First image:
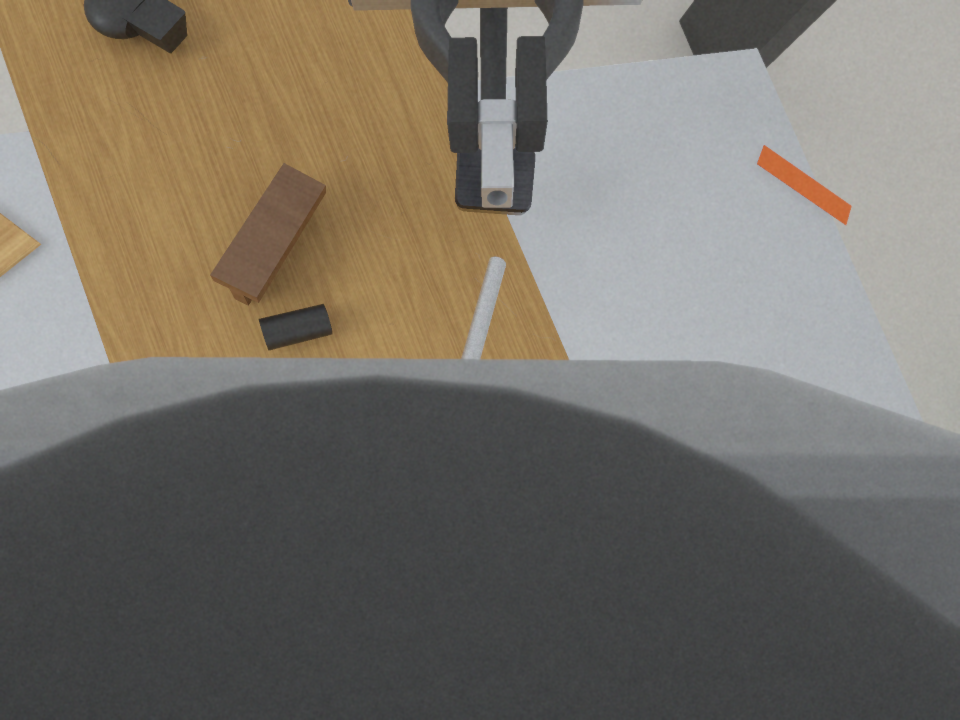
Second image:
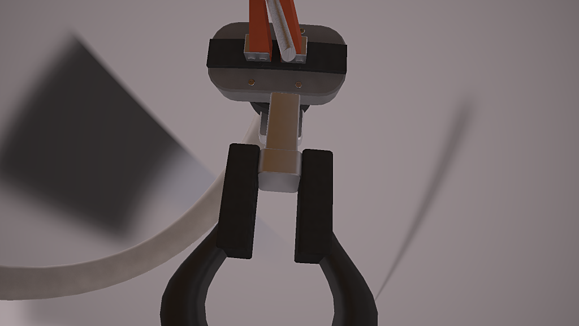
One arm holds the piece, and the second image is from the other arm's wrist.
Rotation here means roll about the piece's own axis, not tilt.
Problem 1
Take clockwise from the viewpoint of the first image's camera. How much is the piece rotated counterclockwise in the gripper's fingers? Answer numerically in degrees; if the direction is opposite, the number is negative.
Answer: 4
